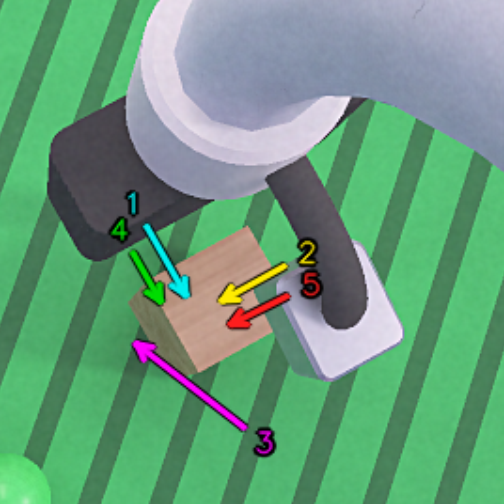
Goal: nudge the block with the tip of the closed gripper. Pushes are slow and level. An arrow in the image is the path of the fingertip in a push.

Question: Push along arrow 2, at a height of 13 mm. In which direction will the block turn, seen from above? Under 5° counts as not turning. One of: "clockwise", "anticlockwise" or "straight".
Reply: straight
